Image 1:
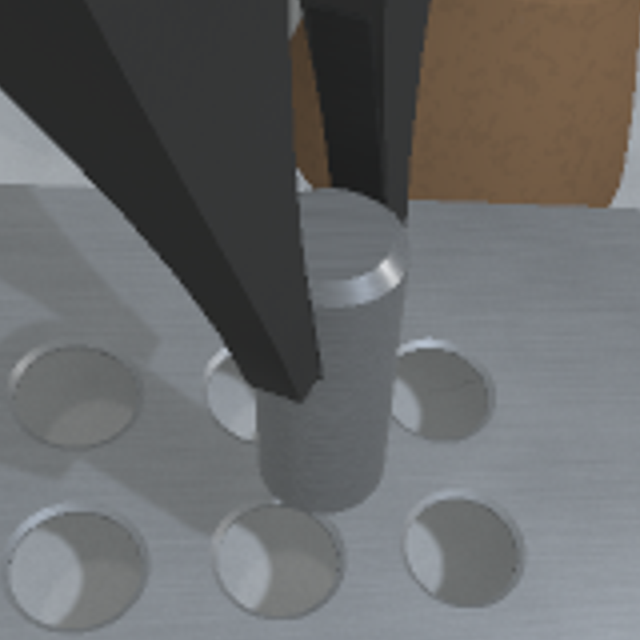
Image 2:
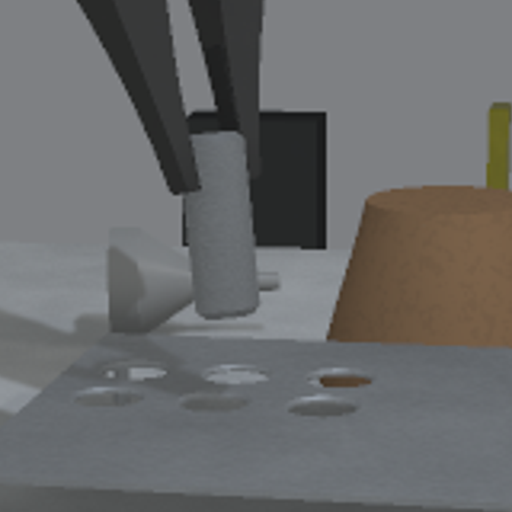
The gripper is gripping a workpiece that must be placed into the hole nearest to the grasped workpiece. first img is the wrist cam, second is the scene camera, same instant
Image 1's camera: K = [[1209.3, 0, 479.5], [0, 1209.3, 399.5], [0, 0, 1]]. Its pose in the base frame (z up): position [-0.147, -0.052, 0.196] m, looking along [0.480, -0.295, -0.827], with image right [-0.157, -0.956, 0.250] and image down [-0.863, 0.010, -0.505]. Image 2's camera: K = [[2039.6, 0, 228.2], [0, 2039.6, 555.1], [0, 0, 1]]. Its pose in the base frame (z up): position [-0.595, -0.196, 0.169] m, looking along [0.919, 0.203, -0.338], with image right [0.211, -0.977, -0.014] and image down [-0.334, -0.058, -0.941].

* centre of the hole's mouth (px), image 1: (279, 556)
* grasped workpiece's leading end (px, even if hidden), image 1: (321, 467)
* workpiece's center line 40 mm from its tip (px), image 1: (329, 282)
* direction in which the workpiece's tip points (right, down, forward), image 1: [-0.13, 0.57, 0.81]
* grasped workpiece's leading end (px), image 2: (228, 315)
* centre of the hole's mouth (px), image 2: (213, 401)
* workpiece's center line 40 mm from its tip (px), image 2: (213, 165)
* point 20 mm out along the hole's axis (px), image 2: (212, 329)
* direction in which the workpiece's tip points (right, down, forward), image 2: [0.10, 0.97, 0.23]
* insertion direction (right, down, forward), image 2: [0.01, 0.94, 0.34]
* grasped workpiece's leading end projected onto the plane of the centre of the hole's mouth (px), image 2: (229, 398)
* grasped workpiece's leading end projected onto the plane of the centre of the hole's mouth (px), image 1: (300, 534)
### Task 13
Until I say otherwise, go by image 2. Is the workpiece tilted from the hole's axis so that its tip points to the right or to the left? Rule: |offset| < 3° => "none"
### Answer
right
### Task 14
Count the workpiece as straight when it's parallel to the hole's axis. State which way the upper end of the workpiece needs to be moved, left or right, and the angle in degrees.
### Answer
Right, 5 degrees
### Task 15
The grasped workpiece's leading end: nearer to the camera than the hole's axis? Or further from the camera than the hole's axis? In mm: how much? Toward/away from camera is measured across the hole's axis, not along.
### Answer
further, 2.6 mm
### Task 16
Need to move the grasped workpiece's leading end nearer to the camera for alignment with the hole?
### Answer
yes
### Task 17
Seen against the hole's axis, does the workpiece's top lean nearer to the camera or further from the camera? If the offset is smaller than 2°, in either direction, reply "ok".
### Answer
further
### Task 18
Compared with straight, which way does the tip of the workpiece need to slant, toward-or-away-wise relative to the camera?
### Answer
Away from the camera
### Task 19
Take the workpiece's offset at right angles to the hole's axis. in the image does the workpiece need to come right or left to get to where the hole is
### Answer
left
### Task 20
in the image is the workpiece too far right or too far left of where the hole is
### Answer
too far right
